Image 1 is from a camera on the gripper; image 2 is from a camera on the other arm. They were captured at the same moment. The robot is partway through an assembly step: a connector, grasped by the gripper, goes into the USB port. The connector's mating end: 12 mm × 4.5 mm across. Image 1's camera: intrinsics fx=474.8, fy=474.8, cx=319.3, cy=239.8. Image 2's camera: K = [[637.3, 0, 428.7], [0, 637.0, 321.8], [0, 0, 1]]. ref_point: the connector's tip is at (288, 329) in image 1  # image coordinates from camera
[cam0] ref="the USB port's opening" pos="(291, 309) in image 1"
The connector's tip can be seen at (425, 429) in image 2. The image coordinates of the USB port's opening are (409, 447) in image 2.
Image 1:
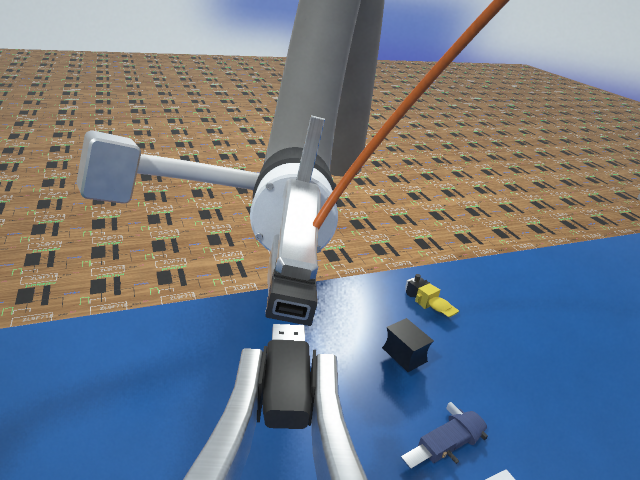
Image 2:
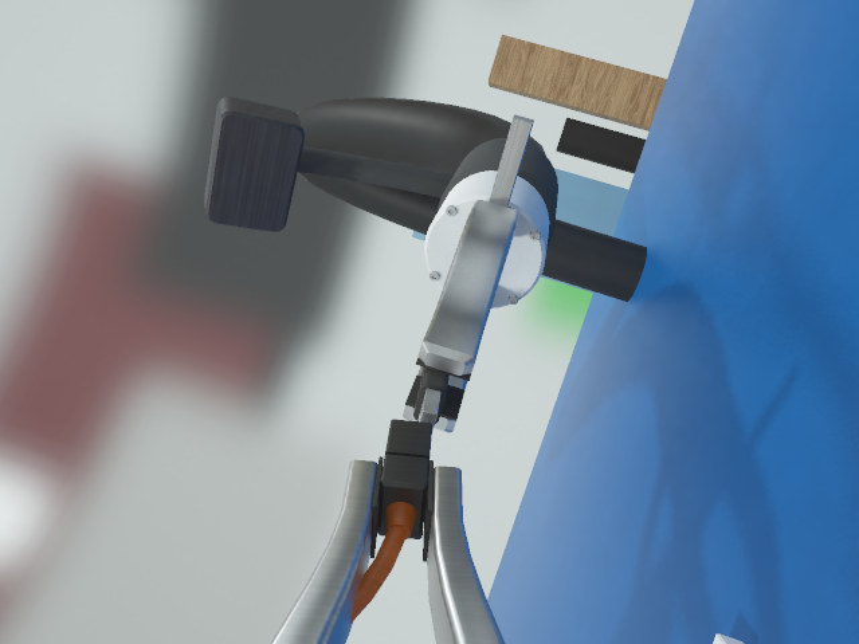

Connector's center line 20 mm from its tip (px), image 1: (287, 363)
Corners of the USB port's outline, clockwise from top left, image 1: (277, 301), (307, 307), (305, 317), (274, 311)
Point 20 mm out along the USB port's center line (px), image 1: (290, 337)
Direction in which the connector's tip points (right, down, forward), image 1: [-0.05, -0.41, 0.91]
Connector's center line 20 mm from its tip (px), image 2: (432, 390)
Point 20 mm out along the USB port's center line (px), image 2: (415, 403)
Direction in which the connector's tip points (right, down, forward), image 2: [-0.10, 0.46, -0.88]
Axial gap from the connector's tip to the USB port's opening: 8 mm
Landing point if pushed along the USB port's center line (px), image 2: (423, 448)
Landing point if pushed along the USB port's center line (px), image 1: (289, 317)
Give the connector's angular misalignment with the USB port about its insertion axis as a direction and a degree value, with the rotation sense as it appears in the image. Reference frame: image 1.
anticlockwise 8 deg
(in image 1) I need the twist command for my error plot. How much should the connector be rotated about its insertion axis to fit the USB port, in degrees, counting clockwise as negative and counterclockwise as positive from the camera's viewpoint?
-8°
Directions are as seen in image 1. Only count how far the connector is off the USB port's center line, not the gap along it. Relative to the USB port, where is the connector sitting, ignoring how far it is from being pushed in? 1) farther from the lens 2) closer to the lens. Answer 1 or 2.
1
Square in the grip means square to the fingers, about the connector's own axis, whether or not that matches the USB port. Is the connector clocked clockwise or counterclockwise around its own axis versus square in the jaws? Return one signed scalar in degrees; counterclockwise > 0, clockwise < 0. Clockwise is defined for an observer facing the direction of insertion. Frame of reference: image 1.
0
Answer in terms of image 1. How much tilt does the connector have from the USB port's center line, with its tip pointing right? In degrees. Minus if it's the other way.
-1
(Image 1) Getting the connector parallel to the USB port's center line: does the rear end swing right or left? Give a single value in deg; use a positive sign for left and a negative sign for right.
1
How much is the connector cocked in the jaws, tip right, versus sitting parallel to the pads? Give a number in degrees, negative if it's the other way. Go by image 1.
-3
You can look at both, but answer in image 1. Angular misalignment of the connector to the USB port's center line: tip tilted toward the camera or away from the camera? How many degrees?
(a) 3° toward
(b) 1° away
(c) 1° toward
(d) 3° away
a
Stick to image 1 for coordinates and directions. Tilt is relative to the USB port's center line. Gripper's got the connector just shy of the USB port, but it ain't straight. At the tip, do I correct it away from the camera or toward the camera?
Away
